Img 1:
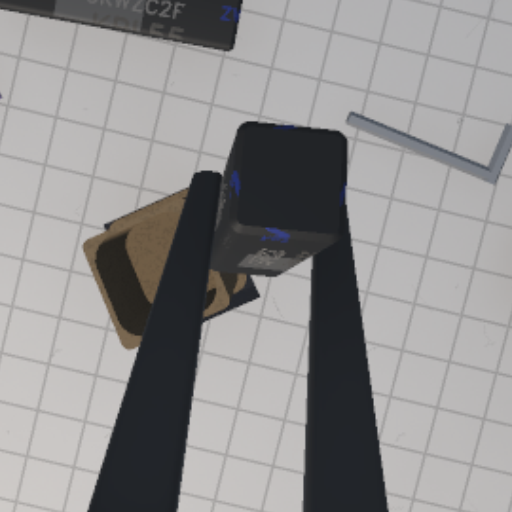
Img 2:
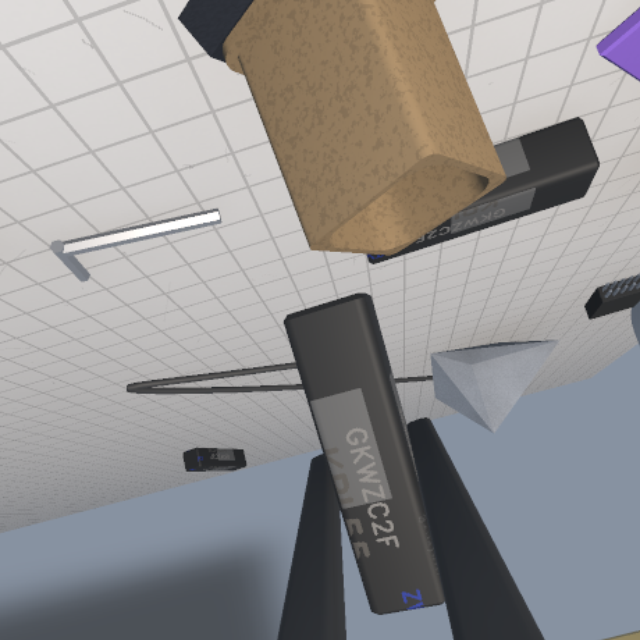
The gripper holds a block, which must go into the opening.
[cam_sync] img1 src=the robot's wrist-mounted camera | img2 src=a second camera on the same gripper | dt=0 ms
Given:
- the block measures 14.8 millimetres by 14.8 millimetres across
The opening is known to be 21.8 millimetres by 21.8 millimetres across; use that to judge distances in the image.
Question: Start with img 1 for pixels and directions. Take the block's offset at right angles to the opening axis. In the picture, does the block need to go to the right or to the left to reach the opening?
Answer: It needs to go to the left.
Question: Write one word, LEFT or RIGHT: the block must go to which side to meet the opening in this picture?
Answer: LEFT
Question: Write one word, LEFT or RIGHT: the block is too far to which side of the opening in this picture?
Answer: RIGHT
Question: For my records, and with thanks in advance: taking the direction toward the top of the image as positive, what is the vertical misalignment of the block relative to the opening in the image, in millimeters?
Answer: +8.0 mm
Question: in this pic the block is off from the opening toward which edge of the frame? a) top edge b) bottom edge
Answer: a
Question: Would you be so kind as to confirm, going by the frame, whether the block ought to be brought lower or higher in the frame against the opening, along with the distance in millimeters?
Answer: Lower, 8.0 mm
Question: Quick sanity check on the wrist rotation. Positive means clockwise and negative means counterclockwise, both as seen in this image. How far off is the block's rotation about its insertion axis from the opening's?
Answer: 29°
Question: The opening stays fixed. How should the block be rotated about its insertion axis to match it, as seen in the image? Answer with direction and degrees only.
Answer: counterclockwise 29 degrees
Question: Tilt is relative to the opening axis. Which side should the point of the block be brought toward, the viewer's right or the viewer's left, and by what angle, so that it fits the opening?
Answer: The viewer's right, 8°
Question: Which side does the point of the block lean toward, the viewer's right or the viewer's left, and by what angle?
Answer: The viewer's left, 8°
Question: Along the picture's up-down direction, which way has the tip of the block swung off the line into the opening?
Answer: Downward
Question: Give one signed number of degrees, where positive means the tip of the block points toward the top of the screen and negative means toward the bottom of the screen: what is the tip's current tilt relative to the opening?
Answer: -12
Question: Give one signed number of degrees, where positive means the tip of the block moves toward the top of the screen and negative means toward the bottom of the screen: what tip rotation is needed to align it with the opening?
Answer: 12
